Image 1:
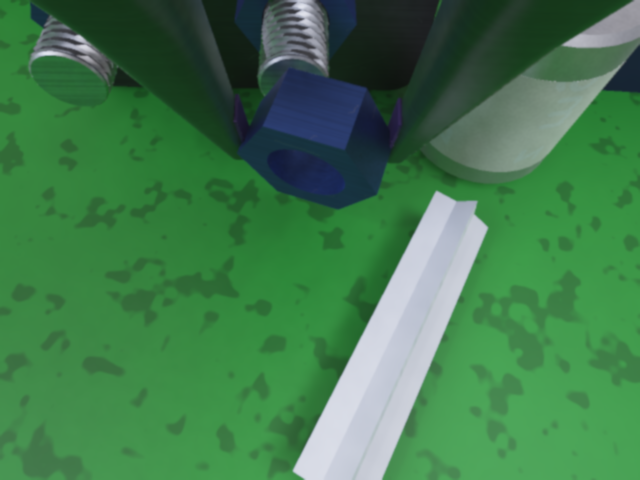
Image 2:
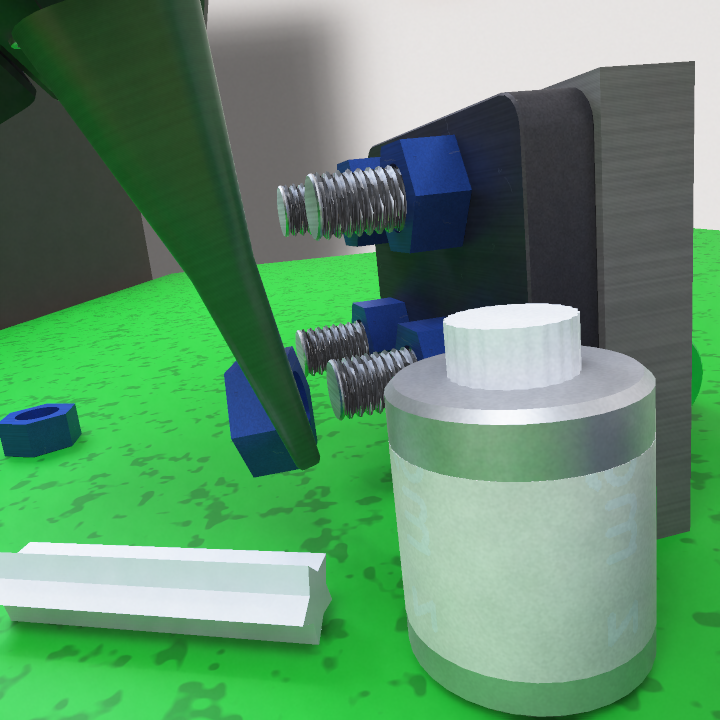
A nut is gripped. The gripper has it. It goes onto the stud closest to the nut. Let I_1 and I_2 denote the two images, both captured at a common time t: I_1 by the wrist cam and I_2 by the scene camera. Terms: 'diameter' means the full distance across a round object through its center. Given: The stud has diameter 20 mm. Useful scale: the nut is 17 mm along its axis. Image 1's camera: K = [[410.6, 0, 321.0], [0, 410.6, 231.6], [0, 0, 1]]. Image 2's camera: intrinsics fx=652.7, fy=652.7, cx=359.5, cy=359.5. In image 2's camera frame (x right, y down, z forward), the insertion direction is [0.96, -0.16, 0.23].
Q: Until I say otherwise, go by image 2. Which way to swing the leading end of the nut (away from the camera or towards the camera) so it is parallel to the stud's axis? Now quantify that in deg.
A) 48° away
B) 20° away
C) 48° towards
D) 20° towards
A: B
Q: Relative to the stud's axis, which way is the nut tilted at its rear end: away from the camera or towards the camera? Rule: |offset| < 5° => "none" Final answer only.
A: away
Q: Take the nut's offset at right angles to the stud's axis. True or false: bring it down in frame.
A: False
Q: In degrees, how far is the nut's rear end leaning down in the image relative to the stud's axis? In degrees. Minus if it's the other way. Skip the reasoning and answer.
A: 1
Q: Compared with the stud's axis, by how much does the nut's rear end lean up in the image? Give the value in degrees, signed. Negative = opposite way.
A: -1
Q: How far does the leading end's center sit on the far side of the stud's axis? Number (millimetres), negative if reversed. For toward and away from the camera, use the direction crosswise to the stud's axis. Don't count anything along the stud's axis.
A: -8.7
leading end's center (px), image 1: (326,119)
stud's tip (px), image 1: (293,85)
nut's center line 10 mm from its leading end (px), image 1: (314,150)
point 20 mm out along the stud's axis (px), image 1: (291,143)
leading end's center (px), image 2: (301,404)
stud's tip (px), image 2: (333,390)
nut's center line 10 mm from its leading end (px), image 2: (268,411)
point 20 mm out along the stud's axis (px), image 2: (269,401)
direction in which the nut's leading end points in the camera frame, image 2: [0.97, -0.20, -0.11]
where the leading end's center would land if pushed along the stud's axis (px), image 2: (339,397)
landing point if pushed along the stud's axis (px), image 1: (326,86)
